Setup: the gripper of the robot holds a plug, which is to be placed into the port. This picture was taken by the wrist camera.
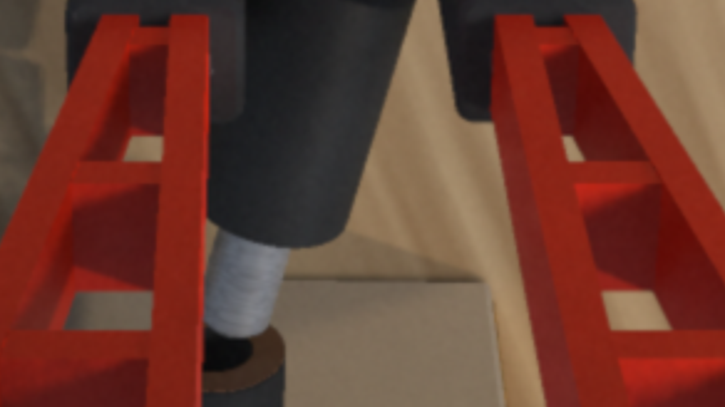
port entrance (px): [213, 349]
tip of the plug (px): [230, 321]
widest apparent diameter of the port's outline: 81 px
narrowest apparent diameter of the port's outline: 46 px
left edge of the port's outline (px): [172, 349]
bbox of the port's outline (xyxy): [172, 326, 253, 373]
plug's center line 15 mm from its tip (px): [279, 150]
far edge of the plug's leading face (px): [230, 305]
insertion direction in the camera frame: [0.00, 0.93, 0.36]
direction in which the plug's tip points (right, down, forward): [-0.24, 0.89, 0.39]
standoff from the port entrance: 1.7 mm
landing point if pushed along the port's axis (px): [230, 340]
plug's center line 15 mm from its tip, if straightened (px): [229, 140]
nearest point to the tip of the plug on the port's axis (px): [213, 330]
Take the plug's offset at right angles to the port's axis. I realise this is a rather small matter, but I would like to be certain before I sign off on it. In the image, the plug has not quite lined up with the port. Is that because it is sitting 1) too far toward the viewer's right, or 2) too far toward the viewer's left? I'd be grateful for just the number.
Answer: 1
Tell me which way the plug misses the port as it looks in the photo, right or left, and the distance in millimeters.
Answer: Right, 1.2 millimeters
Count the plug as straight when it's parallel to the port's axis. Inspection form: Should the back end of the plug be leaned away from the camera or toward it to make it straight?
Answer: The back end should be leaned 2.7° away from the camera.
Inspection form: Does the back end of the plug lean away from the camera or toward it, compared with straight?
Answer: The back end leans 2.7° toward the camera.
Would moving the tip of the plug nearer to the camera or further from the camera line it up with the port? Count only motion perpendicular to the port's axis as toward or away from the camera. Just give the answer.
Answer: nearer
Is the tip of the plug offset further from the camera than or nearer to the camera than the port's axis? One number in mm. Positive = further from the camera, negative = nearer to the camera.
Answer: 1.1
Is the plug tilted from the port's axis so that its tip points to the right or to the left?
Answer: left
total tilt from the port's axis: 13.9°
